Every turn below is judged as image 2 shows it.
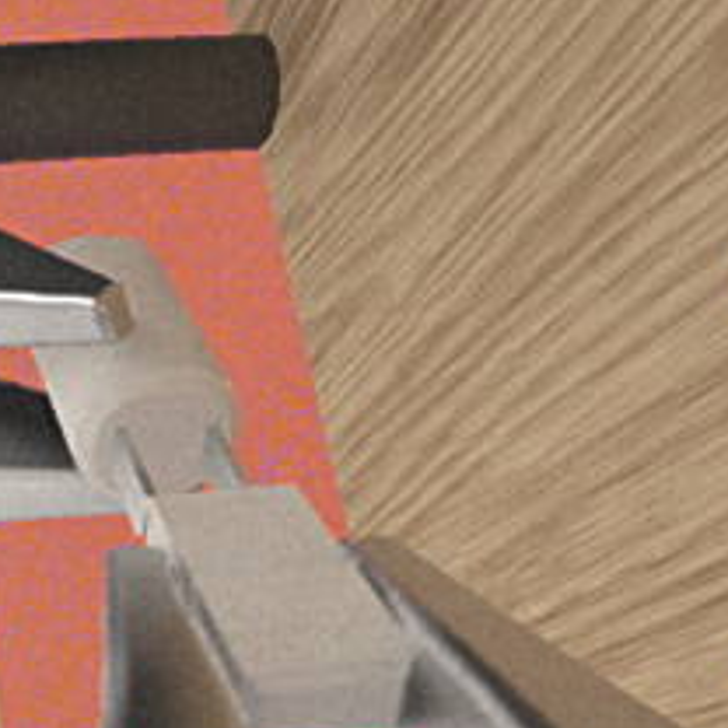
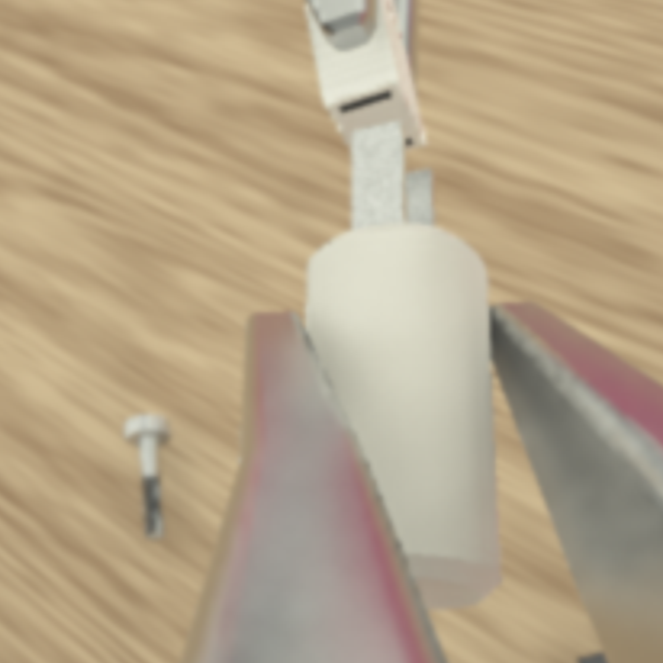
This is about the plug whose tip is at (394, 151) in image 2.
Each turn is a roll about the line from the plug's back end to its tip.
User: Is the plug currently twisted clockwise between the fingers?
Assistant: no
